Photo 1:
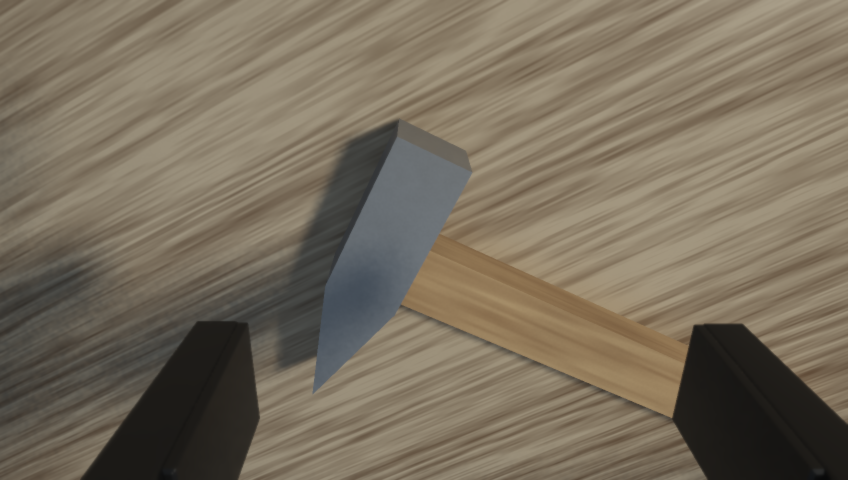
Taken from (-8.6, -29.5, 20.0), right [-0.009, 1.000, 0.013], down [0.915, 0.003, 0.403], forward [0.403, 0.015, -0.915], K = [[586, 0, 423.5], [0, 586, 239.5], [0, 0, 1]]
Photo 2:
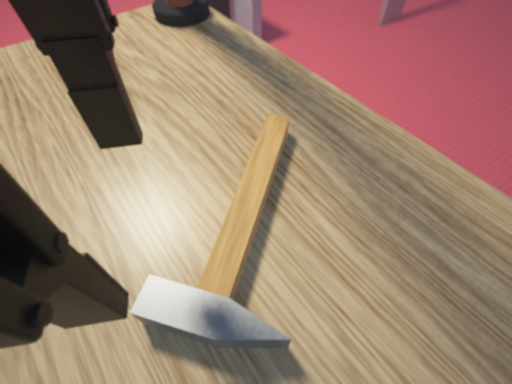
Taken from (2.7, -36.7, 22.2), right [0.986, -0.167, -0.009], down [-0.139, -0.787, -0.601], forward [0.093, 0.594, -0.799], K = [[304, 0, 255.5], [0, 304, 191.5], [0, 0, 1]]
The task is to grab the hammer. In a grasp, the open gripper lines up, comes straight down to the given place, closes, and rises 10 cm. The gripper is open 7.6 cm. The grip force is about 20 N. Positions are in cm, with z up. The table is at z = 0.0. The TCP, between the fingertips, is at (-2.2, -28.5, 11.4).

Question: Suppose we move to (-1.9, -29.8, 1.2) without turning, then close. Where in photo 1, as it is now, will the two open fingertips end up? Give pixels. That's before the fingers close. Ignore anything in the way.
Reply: (295, 196) and (519, 198)

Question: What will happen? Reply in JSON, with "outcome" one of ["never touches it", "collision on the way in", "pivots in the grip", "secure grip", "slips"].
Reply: {"outcome": "secure grip"}

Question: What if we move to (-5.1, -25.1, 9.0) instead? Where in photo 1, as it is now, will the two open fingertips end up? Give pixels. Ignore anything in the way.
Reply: (446, 178) and (830, 181)

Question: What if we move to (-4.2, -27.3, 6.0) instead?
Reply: (349, 173) and (655, 176)
